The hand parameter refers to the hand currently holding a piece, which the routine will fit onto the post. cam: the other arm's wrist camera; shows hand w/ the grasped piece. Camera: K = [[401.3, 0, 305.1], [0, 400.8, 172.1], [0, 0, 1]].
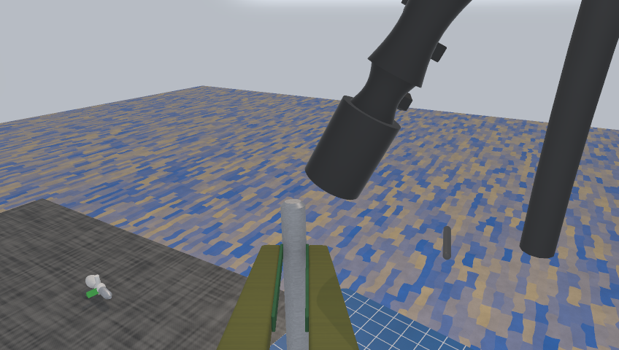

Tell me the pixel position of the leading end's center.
(331, 182)
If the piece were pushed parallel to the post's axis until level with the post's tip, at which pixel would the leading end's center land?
(331, 202)
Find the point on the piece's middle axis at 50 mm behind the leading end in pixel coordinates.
(428, 14)
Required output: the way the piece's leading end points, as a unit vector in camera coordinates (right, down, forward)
[-0.44, 0.82, 0.37]
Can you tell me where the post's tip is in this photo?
(292, 201)
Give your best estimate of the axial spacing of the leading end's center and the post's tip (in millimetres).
6 mm
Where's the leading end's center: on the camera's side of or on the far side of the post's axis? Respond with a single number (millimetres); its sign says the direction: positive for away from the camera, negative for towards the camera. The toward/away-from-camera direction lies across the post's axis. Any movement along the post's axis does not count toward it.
-2
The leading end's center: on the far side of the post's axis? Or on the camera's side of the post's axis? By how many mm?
camera's side, 2 mm
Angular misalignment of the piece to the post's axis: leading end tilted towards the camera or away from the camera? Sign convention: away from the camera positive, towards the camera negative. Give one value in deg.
12
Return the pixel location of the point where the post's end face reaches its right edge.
(301, 201)
